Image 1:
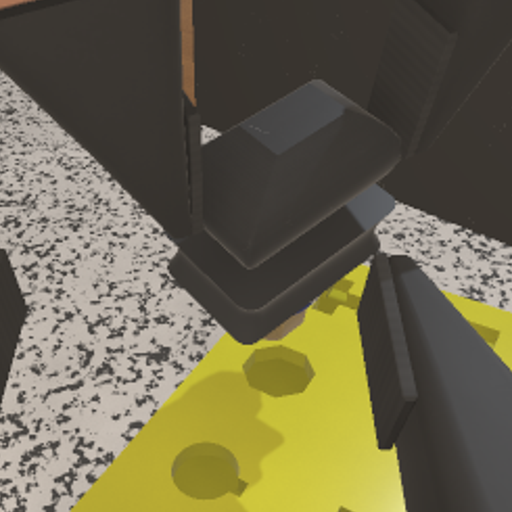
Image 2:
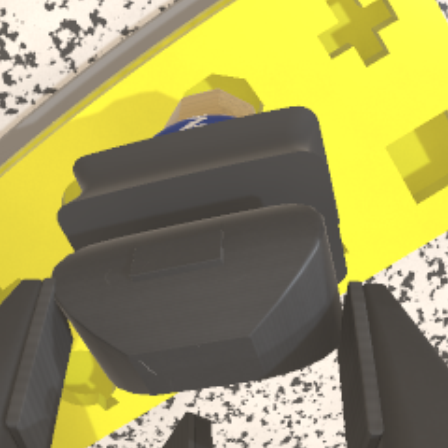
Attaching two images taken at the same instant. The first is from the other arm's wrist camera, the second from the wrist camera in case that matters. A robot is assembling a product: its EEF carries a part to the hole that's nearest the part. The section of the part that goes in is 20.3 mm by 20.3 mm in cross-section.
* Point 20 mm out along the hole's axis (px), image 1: [282, 322]

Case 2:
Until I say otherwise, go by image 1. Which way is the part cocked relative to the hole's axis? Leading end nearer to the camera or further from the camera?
Further

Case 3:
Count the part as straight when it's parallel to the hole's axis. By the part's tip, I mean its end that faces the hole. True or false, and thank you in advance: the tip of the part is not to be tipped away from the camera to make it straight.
True

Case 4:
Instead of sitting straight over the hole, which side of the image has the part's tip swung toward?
Left

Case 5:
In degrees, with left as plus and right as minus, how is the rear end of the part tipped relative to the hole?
-2.5°
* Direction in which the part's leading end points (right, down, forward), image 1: [0.01, 0.51, 0.86]
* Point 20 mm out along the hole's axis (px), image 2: [228, 136]
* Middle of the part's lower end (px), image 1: [266, 316]
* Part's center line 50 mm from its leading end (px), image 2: [204, 268]
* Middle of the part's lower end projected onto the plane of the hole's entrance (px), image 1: [262, 364]
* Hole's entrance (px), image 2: [221, 114]
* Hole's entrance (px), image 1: [278, 370]
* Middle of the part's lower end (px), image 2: [214, 119]

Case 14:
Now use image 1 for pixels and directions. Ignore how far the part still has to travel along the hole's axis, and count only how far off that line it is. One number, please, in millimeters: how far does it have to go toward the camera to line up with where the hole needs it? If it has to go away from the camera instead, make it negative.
+1.9 mm

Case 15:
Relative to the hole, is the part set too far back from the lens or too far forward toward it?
Too far back from the lens, 1.9 mm.
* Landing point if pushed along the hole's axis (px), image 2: [208, 99]
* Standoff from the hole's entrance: 2.00 cm
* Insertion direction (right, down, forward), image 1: [0.02, 0.73, 0.68]
